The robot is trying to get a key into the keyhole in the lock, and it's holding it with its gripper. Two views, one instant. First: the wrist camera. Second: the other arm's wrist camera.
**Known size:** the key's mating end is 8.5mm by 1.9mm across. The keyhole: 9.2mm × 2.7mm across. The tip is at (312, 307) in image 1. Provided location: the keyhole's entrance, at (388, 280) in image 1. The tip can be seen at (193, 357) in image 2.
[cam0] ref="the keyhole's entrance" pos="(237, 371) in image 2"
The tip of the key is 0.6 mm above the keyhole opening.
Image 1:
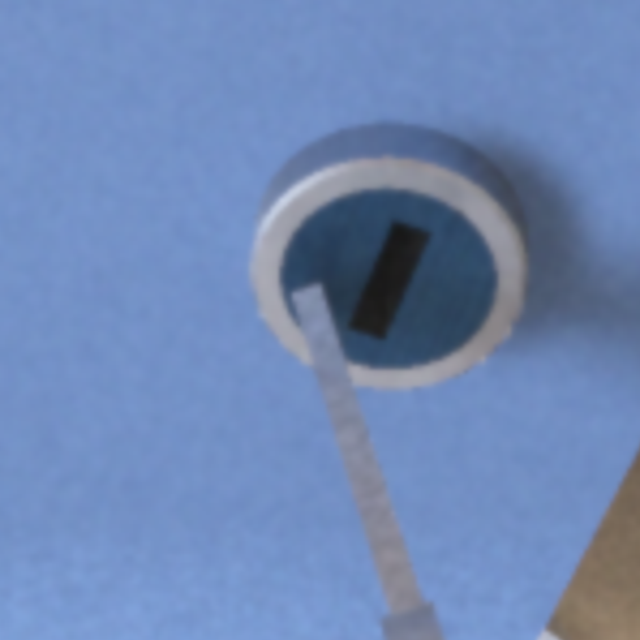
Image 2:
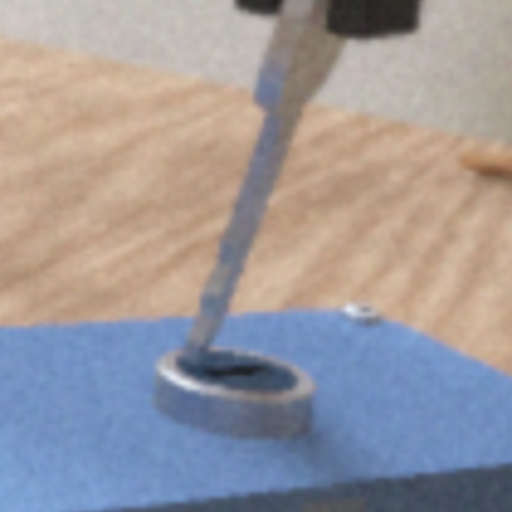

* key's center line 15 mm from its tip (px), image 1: (359, 457)
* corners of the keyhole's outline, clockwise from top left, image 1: (393, 219), (432, 232), (384, 340), (346, 328)
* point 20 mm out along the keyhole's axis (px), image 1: (375, 465)
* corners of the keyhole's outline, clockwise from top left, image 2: (198, 370), (261, 365), (275, 372), (212, 377)
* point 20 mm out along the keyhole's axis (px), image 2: (265, 204)
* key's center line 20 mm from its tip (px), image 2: (248, 209)
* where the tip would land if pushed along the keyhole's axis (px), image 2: (192, 361)
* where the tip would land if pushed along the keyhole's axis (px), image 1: (312, 302)
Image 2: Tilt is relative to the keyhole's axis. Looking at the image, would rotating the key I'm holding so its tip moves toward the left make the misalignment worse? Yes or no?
Yes
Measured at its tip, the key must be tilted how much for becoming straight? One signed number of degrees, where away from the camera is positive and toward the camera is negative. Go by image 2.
-12°
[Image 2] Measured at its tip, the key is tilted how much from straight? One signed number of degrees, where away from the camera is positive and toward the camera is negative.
+12°
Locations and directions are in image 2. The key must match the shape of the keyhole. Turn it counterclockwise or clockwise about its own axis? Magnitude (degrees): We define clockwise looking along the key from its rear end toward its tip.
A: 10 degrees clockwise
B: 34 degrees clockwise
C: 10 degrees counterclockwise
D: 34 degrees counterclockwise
B
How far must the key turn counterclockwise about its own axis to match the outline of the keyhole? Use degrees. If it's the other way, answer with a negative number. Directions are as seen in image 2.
-34
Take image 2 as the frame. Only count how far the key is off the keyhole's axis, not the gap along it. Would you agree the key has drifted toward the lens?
No
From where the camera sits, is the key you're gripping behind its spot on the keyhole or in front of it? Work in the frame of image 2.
Behind
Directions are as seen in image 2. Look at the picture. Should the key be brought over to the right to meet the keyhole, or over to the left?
right
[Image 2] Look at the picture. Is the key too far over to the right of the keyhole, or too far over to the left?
left
